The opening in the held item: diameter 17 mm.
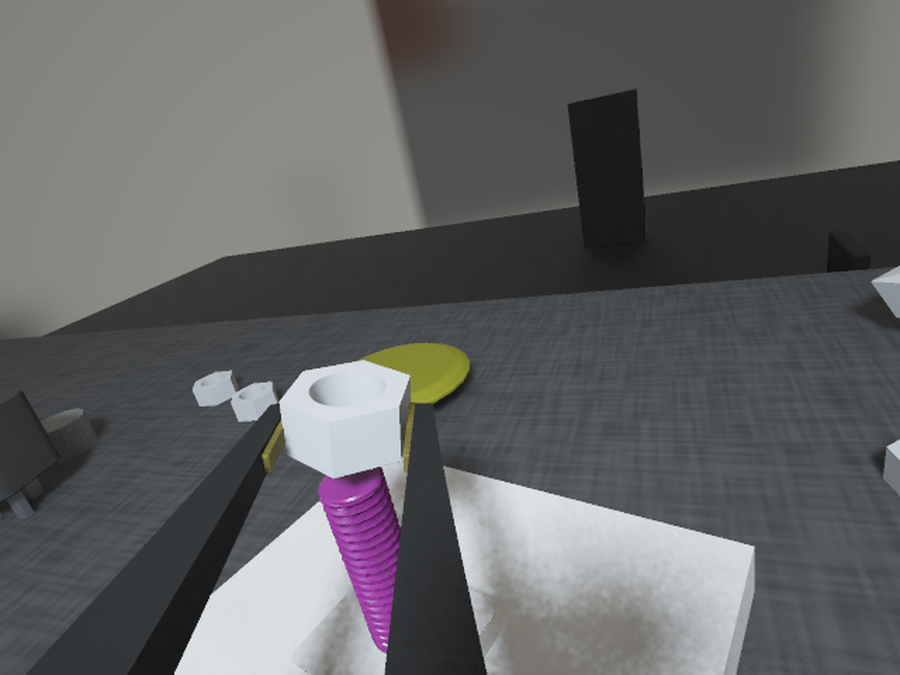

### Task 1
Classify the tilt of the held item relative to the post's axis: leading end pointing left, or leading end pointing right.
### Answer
left

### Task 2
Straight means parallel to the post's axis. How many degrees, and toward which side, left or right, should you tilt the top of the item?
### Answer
11 degrees, left

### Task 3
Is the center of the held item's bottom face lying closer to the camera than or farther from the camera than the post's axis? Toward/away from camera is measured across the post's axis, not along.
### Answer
farther

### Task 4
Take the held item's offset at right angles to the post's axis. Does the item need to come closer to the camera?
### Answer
Yes.
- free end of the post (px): (349,479)
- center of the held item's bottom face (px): (352,440)
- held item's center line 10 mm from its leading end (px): (349,402)
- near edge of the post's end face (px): (355,496)
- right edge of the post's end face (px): (379,467)
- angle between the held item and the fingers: 90 degrees
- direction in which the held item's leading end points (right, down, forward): [0.00, 0.92, 0.38]
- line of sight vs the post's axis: 57 degrees
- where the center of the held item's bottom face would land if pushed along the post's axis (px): (362,470)
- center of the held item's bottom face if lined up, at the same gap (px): (339,448)
